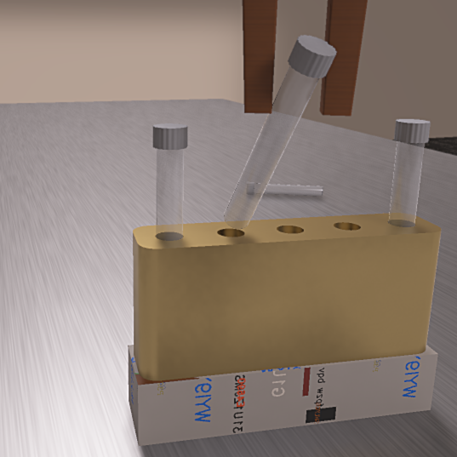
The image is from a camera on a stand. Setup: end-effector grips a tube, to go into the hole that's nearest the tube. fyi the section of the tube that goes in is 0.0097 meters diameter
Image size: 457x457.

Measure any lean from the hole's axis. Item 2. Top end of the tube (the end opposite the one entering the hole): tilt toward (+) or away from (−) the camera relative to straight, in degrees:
24°

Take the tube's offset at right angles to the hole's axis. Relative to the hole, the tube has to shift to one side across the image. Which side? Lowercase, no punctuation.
left

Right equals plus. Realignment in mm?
-1 mm

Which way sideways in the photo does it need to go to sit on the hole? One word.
left

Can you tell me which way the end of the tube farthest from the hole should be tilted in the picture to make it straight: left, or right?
Left

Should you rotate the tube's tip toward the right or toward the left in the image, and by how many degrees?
Toward the right, 18°

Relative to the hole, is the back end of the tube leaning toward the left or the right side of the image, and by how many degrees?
Toward the right side, 18 degrees
